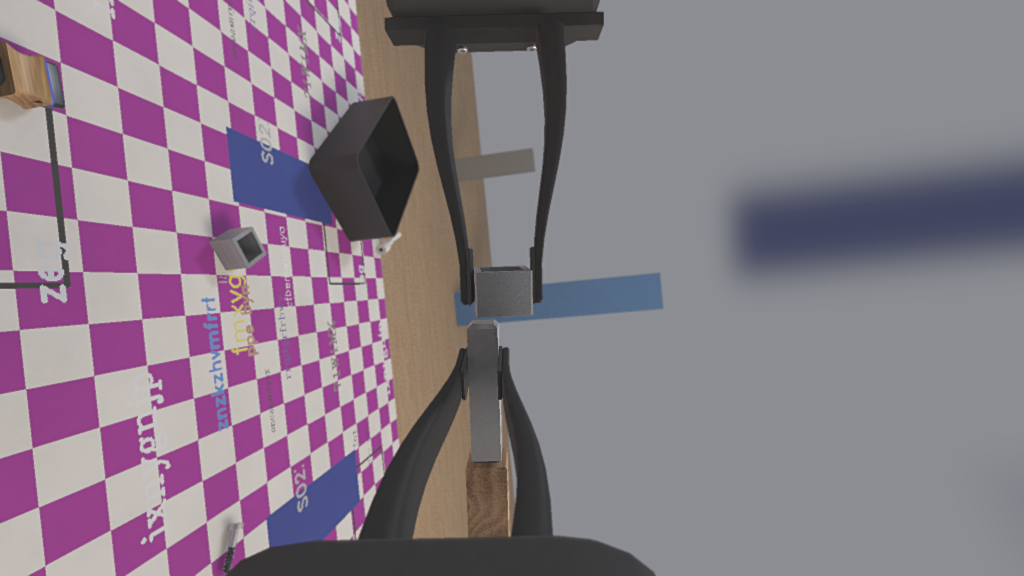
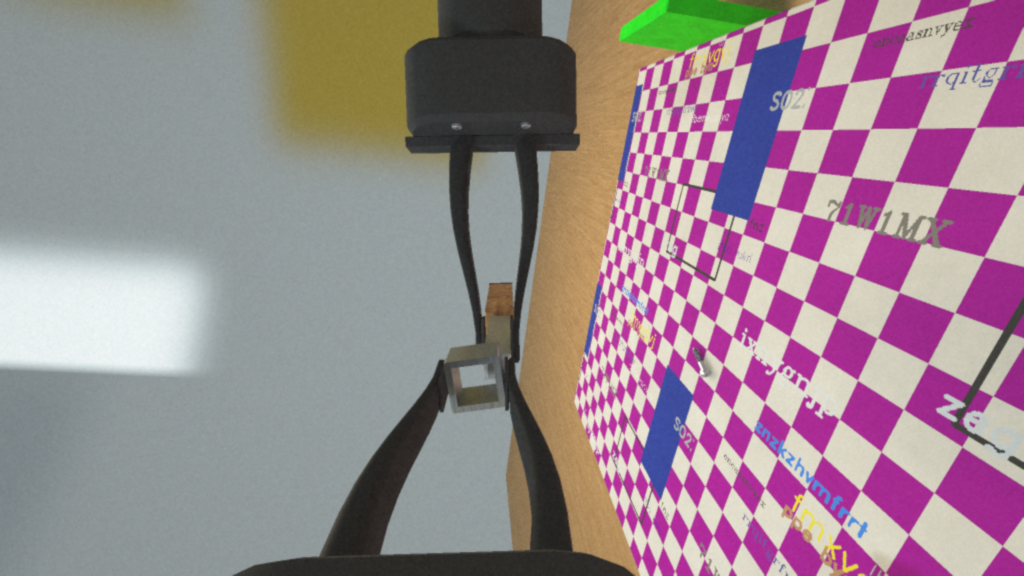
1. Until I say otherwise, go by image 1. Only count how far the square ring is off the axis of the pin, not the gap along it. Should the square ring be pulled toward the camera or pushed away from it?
pushed
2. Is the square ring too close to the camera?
Yes.
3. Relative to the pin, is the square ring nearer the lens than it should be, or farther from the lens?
Nearer
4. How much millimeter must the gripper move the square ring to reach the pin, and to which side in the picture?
9.2 mm to the left
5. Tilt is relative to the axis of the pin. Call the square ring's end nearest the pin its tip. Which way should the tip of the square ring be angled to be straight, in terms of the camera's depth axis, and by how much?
Toward the camera, 2.2°
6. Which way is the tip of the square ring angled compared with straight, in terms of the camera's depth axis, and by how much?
Away from the camera, 2.2°
